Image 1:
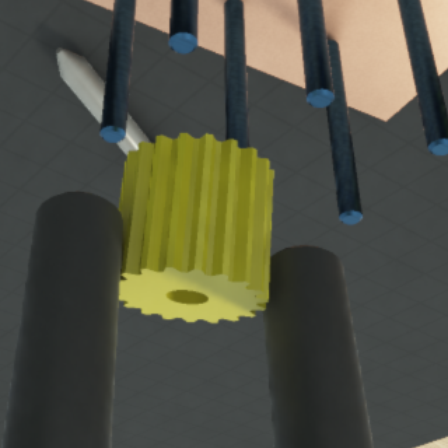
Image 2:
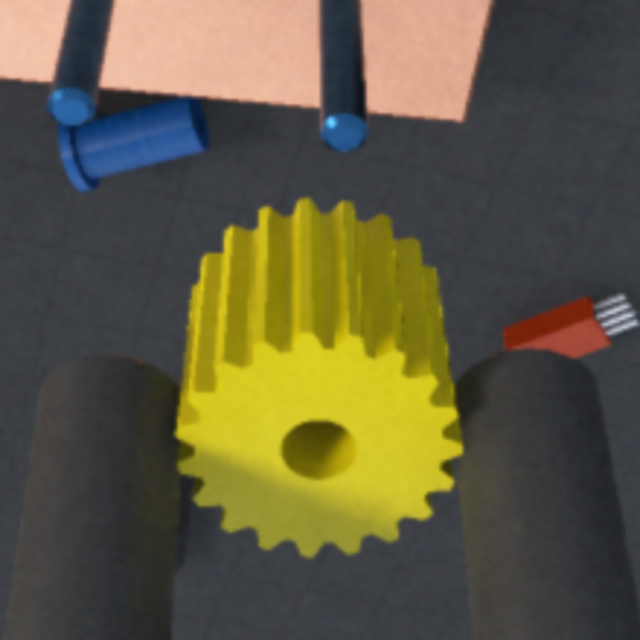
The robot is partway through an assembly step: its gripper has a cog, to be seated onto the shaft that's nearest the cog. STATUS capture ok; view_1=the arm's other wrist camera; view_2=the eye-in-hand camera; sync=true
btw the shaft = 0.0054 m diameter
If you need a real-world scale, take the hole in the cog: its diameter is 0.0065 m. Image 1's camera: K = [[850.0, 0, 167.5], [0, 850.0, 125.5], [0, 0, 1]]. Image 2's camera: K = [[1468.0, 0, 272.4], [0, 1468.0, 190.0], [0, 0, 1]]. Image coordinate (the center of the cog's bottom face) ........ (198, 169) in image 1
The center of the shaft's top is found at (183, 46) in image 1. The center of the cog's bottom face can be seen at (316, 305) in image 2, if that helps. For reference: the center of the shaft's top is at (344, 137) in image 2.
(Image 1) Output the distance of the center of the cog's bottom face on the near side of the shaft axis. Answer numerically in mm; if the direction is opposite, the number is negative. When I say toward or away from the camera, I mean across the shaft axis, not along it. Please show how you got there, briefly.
Image 1: leading end at (198, 169), shaft at (183, 46)
Image 2: leading end at (316, 305), shaft at (344, 137)
Let g be the gap along the axis, d the offset away from image 1's camera, and s the offset to the right in image 1
s ≈ 3.1 mm
In image 1 it looks 20.2 mm out along the axis: 0.71 g + 0.71 d - 0.01 s = 20.2
In image 2 it looks 16.4 mm out along the axis: 0.61 g - 0.75 d + 0.26 s = 16.4
Solving: g = 27.2 mm, d = 1.3 mm
Answer: -1.3

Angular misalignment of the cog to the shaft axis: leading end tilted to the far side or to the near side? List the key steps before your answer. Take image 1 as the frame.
Leading end at (198, 169)
20 mm back along its center line: (188, 286)
If it were straight, that would be at (197, 277)
The difference has a component of 10.9 px to the far side
At about 3.3 px/mm, that's 10.9 / 3.3 = 3.3 mm
Its tail end leans asin(3.3 / 20) = 9° that way, so its leading end points to the near side
Answer: Near side

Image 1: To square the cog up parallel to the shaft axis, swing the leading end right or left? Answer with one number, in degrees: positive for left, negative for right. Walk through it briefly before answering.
Leading end at (198, 169)
20 mm back along its center line: (188, 286)
If it were straight, that would be at (197, 277)
The difference has a component of 9.1 px left
At about 6.63 px/mm, that's 9.1 / 6.63 = 1.4 mm
Its tail end leans asin(1.4 / 20) = 4° that way, so its leading end points right
Answer: 4

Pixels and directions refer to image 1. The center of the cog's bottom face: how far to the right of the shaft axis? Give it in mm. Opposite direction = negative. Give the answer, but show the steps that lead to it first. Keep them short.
Leading end at (198, 169), shaft at (183, 46)
Gap along the axis ≈ 27.2 mm
Pushed straight on, it lands at (199, 51)
Its miss has a component of 16.8 px right
Scale that way ≈ 5.43 px/mm
Offset = 16.8 / 5.43 = 3.1 mm
Answer: 3.1
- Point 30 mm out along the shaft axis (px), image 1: (179, 178)
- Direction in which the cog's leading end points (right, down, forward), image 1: [0.10, -0.86, 0.50]
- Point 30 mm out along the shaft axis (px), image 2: (351, 328)
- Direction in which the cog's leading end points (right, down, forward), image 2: [0.01, -0.49, 0.87]
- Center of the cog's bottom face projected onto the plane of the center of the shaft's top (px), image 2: (314, 135)

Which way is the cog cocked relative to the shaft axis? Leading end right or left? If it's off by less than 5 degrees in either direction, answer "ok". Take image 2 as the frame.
ok
